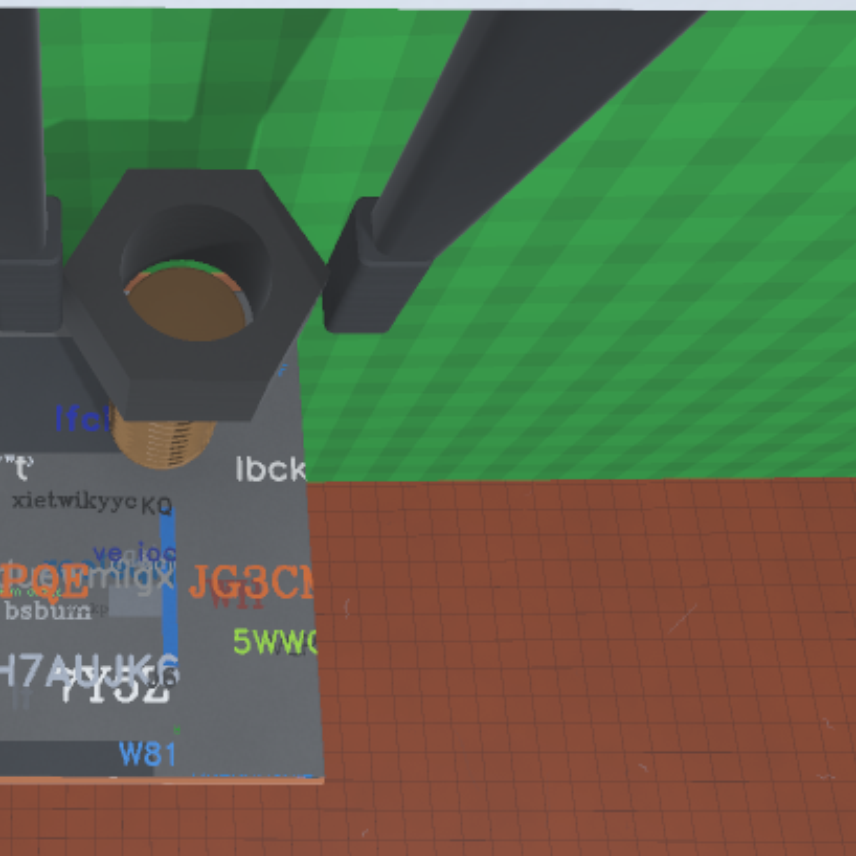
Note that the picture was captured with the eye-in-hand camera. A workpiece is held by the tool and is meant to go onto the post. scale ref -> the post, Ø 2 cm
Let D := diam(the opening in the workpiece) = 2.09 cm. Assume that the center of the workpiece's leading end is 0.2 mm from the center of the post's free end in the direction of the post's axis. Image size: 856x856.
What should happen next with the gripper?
It's lined up and straight, so guide it straight on.
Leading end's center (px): [184, 322]
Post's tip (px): [183, 322]
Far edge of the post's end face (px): [195, 269]
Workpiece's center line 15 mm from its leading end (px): [194, 277]
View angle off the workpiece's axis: 25°
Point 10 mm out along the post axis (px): [189, 293]
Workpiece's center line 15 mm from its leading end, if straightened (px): [194, 277]
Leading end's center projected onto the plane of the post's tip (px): [184, 322]
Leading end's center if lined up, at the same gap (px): [183, 321]
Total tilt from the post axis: 0°
